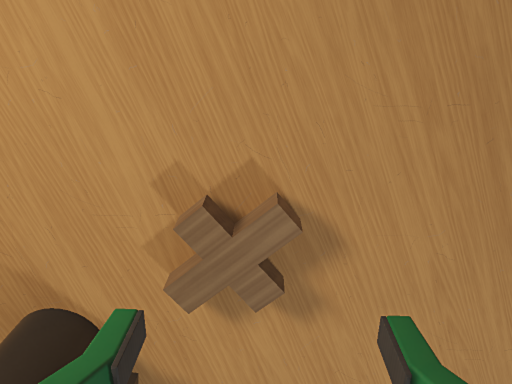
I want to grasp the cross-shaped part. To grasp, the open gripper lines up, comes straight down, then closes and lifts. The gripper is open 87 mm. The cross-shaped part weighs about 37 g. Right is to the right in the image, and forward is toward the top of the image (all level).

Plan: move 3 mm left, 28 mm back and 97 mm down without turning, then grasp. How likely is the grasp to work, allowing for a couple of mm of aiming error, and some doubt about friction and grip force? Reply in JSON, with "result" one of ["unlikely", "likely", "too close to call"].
{"result": "too close to call"}

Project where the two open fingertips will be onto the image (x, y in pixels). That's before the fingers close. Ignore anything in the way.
(188, 257) and (326, 260)

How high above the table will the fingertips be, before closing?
6 mm
